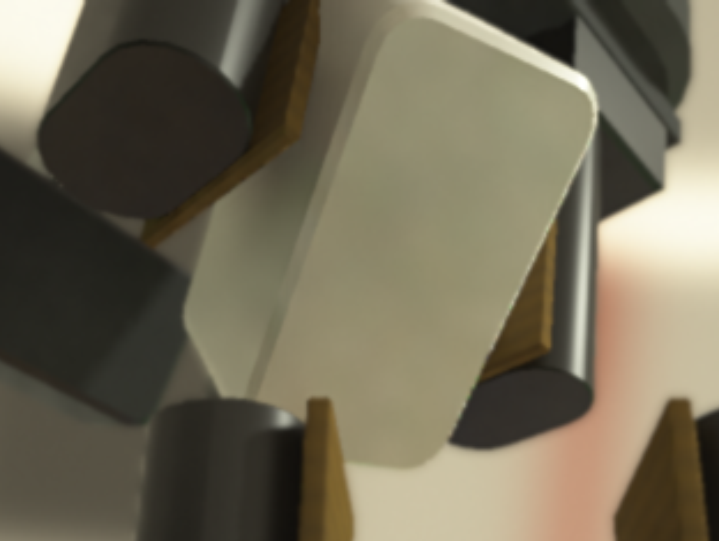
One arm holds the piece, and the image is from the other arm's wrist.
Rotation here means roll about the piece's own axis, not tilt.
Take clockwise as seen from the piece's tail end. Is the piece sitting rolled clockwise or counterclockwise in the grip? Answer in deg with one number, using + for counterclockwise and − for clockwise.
-19.7
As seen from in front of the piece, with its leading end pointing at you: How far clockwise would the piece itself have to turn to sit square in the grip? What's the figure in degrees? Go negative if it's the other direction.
19.7
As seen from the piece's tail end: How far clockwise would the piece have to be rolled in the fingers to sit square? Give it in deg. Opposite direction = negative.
-19.7
